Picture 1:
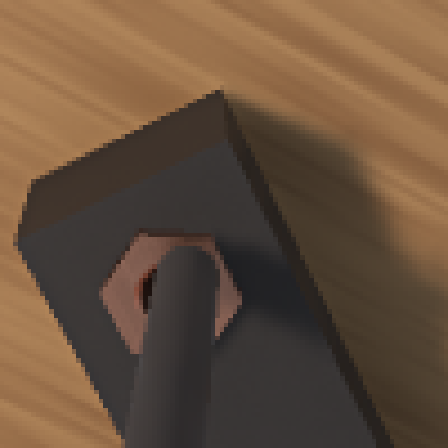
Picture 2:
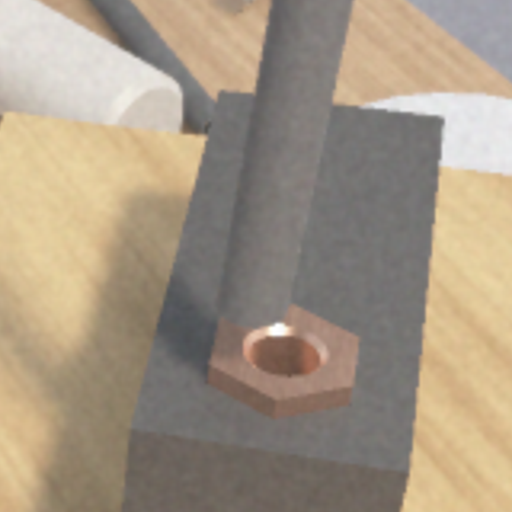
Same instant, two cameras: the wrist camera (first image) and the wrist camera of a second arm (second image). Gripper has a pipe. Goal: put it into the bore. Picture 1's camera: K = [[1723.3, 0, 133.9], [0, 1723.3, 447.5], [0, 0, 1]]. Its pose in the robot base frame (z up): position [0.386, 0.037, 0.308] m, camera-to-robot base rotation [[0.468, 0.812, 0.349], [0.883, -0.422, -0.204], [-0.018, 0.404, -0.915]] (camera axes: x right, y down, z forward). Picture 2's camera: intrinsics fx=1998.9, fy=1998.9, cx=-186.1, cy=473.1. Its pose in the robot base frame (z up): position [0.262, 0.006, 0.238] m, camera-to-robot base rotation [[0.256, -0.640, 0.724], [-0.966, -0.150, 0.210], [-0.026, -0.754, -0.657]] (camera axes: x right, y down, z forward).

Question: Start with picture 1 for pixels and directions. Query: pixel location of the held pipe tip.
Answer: (187, 276)

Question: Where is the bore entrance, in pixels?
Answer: (171, 297)

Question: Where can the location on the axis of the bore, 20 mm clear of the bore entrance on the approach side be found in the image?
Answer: (171, 352)

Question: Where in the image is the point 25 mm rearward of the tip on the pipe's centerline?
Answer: (178, 345)

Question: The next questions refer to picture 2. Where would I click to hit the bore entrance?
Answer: (285, 350)

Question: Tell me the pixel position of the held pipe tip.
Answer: (251, 306)

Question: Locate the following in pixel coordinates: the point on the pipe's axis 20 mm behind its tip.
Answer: (281, 155)

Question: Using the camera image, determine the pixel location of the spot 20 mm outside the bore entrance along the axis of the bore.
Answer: (309, 203)

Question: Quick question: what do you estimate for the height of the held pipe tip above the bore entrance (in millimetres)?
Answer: 8.5

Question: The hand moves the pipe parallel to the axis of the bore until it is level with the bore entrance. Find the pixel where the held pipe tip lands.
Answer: (242, 367)

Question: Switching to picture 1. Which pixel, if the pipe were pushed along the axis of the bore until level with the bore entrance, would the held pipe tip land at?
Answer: (186, 255)

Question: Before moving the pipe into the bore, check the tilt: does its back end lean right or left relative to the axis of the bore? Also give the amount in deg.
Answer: 3° left

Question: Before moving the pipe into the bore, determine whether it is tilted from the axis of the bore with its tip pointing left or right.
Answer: Right

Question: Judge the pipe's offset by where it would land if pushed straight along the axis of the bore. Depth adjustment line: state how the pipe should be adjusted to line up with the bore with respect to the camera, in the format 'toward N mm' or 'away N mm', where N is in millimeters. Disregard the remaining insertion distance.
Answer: away 5.7 mm

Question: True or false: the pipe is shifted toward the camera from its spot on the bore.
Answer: True

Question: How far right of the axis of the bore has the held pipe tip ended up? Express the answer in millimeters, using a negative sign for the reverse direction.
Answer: 2.1

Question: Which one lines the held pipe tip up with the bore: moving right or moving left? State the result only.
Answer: Left

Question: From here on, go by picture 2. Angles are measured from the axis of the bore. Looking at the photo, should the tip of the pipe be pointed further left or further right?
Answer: It should be pointed further right.

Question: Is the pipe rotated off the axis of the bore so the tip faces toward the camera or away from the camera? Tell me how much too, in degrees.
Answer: 2° away

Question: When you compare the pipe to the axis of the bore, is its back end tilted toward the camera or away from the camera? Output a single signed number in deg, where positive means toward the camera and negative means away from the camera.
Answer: 2
